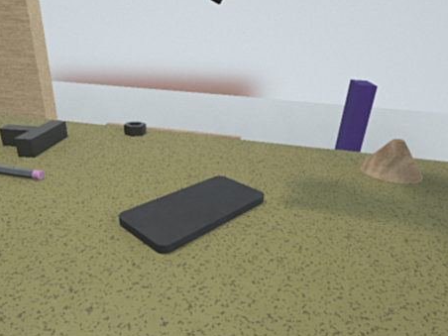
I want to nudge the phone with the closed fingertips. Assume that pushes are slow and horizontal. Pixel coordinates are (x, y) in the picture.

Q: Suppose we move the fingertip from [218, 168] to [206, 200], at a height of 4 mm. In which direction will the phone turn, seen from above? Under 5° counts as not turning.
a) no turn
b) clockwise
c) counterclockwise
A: b
